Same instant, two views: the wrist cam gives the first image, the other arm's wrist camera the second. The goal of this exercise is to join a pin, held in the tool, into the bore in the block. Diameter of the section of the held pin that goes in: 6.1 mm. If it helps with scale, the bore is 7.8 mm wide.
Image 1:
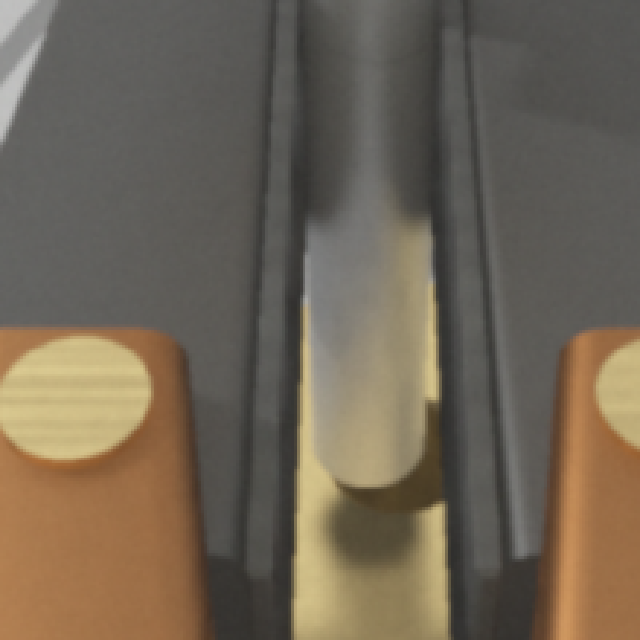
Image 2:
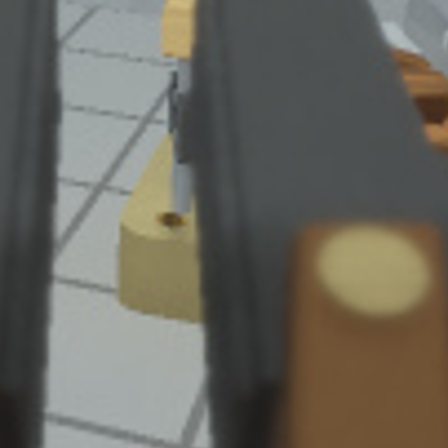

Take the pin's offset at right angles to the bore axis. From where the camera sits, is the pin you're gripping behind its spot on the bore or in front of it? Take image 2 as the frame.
In front
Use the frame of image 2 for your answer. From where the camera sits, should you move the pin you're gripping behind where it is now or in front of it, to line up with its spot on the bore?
Behind
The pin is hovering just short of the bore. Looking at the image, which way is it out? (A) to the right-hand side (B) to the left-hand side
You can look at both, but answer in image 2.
A
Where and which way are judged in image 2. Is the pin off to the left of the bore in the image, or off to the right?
It's off to the right.
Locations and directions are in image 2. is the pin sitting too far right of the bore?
yes
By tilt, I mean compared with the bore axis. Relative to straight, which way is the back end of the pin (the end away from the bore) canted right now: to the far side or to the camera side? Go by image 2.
Far side
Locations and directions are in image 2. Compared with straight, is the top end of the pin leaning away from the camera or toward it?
Away
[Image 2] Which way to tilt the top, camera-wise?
Toward the camera.
